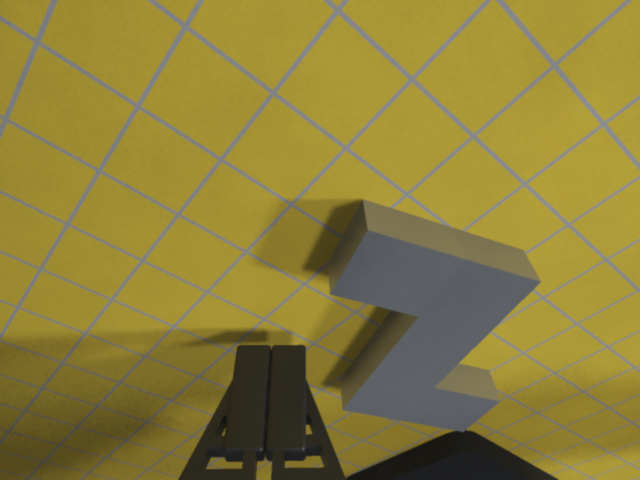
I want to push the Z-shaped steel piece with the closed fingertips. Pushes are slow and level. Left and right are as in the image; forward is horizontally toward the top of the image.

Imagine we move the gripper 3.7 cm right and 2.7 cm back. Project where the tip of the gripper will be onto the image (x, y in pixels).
[381, 394]

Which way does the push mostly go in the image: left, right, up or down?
right

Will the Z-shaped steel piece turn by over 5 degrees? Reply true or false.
true

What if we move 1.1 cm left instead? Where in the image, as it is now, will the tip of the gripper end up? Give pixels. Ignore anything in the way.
[237, 351]

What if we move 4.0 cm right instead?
[398, 348]
